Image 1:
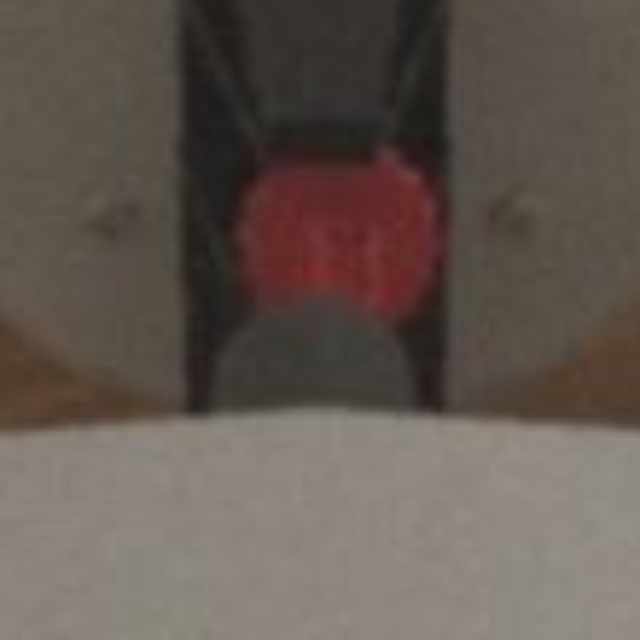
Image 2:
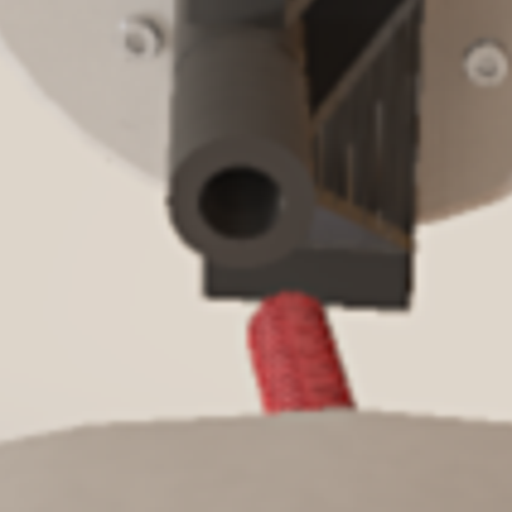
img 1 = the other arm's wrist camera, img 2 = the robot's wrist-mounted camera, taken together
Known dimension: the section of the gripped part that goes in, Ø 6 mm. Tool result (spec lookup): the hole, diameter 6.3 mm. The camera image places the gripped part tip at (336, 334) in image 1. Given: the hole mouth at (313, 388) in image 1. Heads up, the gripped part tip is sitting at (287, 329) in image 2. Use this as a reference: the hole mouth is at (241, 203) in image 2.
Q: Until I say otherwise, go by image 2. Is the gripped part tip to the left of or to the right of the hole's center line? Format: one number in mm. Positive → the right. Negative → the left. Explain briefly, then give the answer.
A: Leading end at (287, 329), hole at (241, 203)
Gap along the axis ≈ 15.6 mm
Pushed straight in, it lands at (281, 220)
Its miss has a component of 39.8 px to the right
Scale that way ≈ 13.65 px/mm
Offset = 39.8 / 13.65 = 2.9 mm
So: +2.9
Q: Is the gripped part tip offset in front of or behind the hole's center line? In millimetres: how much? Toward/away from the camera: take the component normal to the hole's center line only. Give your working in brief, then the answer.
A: Image 2: leading end at (287, 329), hole at (241, 203)
Image 1: leading end at (336, 334), hole at (313, 388)
Let g be the gap along the axis, d the offset away from image 2's camera, and s the offset to the right in image 2
s ≈ 2.9 mm
In image 2 it looks 8.6 mm out along the axis: 0.46 g + 0.89 d - 0.02 s = 8.6
In image 1 it looks 1.5 mm across the axis (right is positive): 1.0 d - 0.02 s = 1.5
Solving: g = 15.8 mm, d = 1.6 mm
So: 1.6 mm behind
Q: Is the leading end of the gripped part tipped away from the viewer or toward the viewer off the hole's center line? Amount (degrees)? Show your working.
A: If it were straight, the gripped part would be seen about 31° from end-on
It's seen about 33° from end-on
Its back end leans 33 - 31 = 2° away from the viewer, so its leading end points toward the viewer
So: 2° toward
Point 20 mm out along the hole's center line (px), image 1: (312, 265)
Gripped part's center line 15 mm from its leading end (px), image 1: (338, 278)
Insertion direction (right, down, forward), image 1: [0.02, 0.39, -0.92]
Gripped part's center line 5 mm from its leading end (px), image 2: (298, 369)
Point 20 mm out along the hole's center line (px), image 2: (243, 345)
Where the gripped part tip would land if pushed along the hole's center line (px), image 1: (339, 437)
